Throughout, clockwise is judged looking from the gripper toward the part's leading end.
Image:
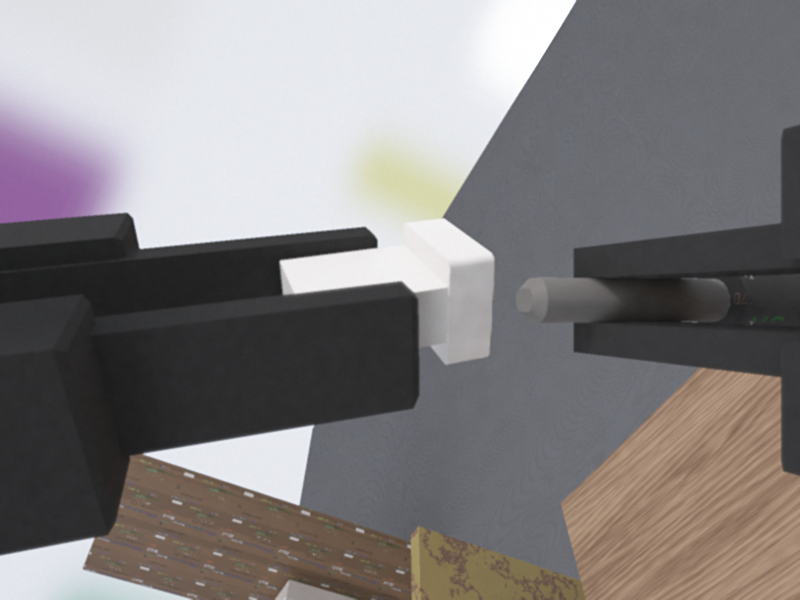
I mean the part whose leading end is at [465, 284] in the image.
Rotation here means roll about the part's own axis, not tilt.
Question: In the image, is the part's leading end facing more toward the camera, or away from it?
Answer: Away
